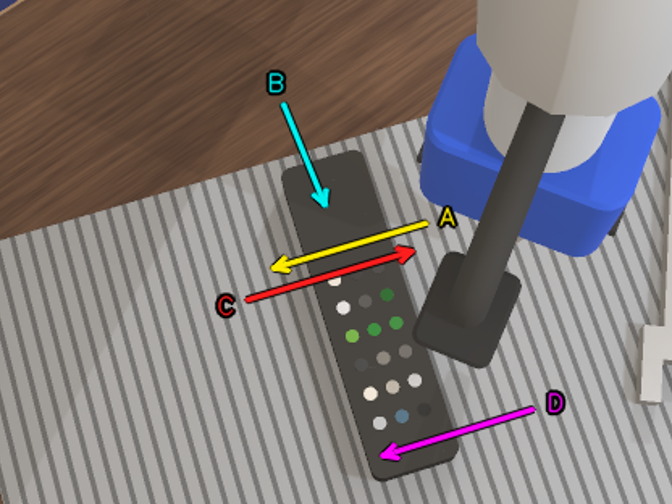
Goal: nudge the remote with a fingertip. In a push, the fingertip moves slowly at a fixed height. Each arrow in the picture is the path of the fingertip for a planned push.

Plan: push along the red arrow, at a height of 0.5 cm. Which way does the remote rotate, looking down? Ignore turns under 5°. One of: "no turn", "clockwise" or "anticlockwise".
clockwise
